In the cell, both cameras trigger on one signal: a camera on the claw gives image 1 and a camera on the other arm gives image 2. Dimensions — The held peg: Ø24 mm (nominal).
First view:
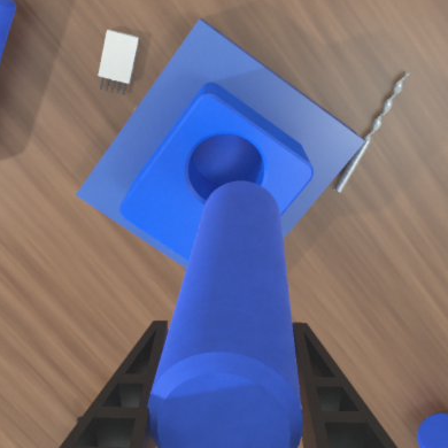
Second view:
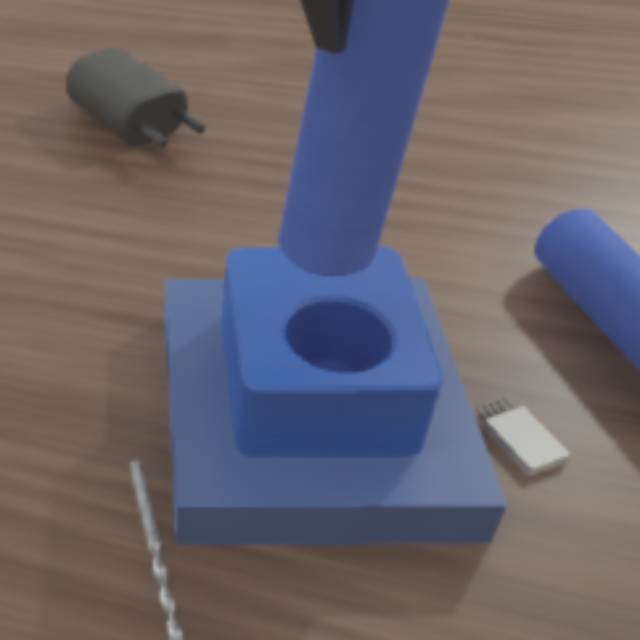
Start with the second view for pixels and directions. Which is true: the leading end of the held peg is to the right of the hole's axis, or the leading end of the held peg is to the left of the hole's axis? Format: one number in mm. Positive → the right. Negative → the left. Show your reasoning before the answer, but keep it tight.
Leading end at (324, 251), hole at (338, 332)
Gap along the axis ≈ 26.3 mm
Pushed straight in, it lands at (311, 330)
Its miss has a component of 27.0 px to the left
Scale that way ≈ 3.84 px/mm
Offset = 27.0 / 3.84 = 7.0 mm
Final answer: -7.0

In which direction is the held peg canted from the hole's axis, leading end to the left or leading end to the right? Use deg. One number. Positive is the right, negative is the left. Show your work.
Leading end at (324, 251)
50 mm back along its center line: (371, 62)
If it were straight, that would be at (356, 63)
The difference has a component of 14.1 px to the right
At about 4.81 px/mm, that's 14.1 / 4.81 = 2.9 mm
Its back end leans asin(2.9 / 50) = 3° that way, so its leading end points to the left
Final answer: -3

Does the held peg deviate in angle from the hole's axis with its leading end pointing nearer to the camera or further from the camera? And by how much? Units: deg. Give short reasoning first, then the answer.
Leading end at (324, 251)
50 mm back along its center line: (371, 62)
If it were straight, that would be at (356, 63)
The difference has a component of 3.0 px further from the camera
At about 2.19 px/mm, that's 3.0 / 2.19 = 1.4 mm
Its back end leans asin(1.4 / 50) = 2° that way, so its leading end points nearer to the camera
Final answer: Nearer, 2°
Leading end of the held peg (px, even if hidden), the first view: (241, 215)
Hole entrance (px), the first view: (226, 171)
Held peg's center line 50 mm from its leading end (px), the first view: (233, 309)
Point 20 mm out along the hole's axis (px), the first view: (225, 192)
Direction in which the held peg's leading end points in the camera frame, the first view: [0.09, -0.19, 0.98]
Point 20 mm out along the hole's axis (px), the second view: (350, 273)
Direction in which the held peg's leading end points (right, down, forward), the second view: [-0.05, 0.74, 0.67]
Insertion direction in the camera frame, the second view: [0.01, 0.73, 0.68]
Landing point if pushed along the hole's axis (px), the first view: (240, 184)

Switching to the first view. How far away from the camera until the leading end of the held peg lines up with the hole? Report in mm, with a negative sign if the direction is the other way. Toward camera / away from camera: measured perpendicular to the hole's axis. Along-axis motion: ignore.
-5.0
